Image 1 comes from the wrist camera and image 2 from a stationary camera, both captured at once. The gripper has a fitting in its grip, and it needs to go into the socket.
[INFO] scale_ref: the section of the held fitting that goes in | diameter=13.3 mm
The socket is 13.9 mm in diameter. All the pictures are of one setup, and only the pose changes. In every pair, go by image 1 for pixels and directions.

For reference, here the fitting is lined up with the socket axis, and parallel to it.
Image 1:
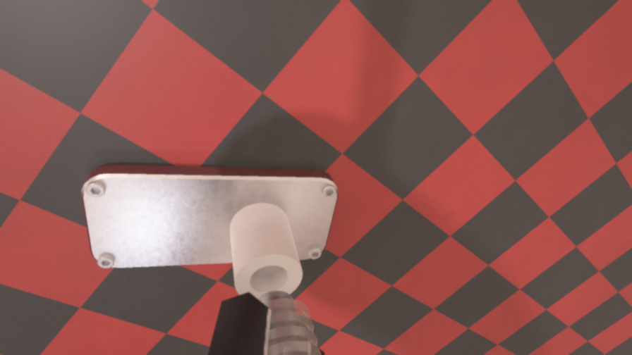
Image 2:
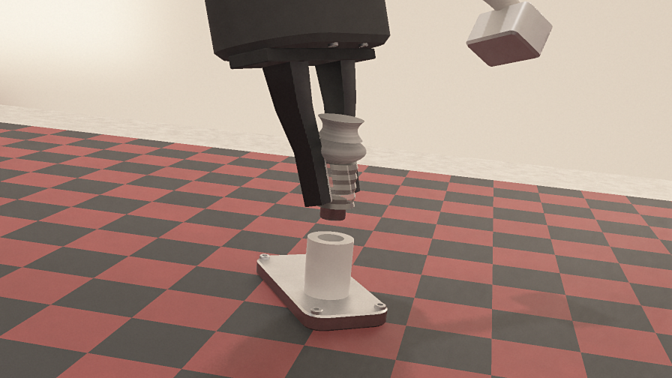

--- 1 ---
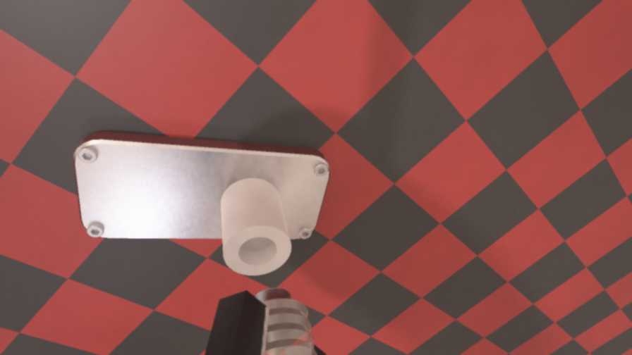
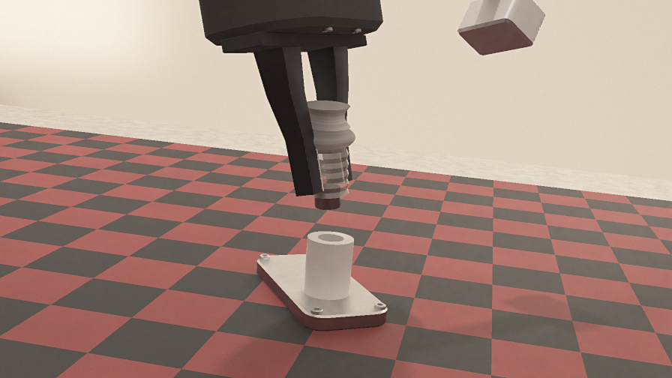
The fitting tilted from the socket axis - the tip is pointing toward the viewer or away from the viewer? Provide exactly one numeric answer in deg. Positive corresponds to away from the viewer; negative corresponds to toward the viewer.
-6
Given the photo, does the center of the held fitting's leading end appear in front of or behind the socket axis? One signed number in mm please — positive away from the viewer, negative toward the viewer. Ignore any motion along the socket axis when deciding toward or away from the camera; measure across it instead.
+5.3
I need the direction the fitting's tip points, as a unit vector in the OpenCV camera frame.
[-0.21, -0.63, 0.74]
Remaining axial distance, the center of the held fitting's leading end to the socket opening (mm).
17.8 mm

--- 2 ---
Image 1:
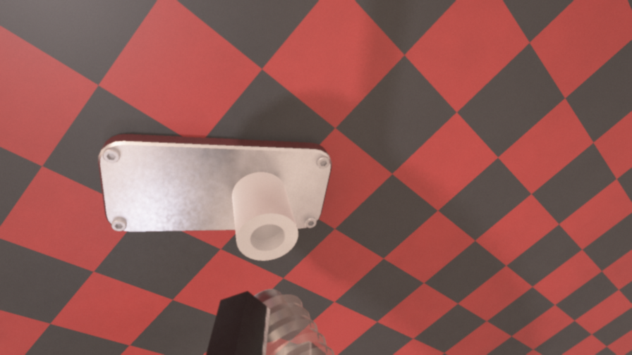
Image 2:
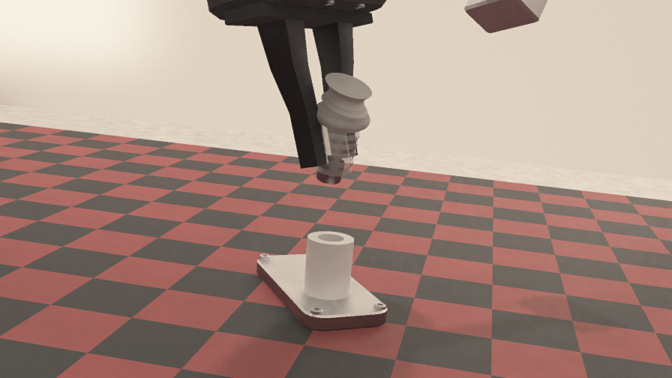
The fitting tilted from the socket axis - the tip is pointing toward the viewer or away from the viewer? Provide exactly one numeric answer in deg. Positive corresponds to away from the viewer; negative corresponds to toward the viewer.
-3
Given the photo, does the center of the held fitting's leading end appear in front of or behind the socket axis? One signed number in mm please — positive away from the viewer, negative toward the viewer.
+0.6
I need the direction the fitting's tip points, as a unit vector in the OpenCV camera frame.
[-0.50, -0.52, 0.70]
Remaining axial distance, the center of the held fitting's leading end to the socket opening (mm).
30.4 mm
